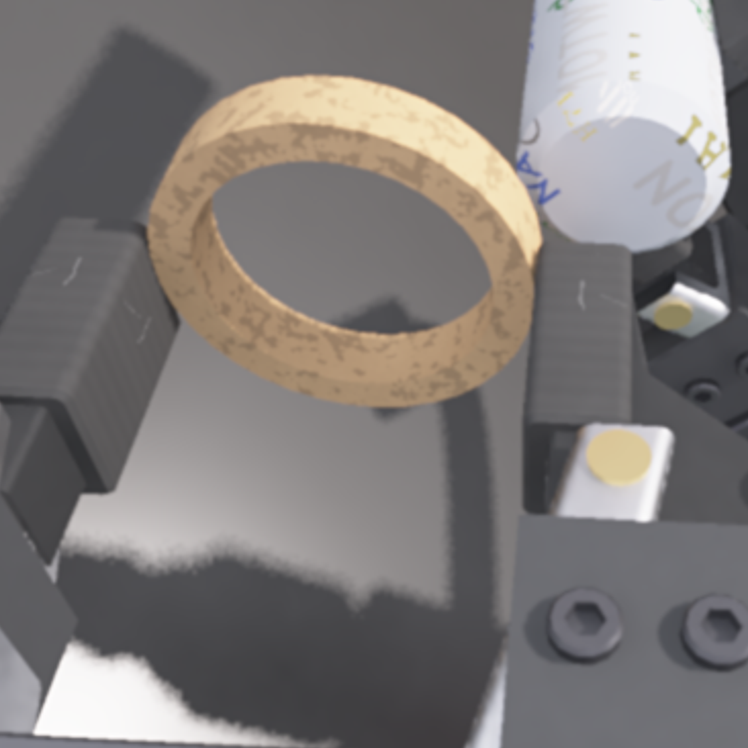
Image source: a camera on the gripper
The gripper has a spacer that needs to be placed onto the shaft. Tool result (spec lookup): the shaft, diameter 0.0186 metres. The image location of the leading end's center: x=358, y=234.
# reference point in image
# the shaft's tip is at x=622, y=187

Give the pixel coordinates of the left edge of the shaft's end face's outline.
x=538, y=174
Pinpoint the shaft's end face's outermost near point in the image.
x=640, y=116
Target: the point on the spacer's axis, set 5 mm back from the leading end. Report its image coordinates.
x=346, y=272
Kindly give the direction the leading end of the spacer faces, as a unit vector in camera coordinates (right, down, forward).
[0.08, -0.76, 0.65]
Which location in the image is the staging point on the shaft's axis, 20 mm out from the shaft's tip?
x=620, y=356
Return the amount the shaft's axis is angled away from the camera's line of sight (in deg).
38 degrees
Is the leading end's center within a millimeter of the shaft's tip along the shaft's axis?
Yes
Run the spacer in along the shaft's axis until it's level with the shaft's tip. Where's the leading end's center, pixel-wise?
x=359, y=229
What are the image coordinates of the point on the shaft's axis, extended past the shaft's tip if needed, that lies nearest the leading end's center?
x=622, y=193
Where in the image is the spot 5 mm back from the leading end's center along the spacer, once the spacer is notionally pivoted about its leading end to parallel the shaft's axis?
x=348, y=272
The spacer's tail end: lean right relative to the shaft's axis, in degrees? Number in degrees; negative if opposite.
-2
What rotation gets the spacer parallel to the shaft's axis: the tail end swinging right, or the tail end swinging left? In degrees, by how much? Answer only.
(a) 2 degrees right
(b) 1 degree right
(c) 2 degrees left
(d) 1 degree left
a
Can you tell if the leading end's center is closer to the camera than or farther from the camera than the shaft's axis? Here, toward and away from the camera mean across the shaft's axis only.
Farther
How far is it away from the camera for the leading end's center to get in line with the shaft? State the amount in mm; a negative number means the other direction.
-9.2
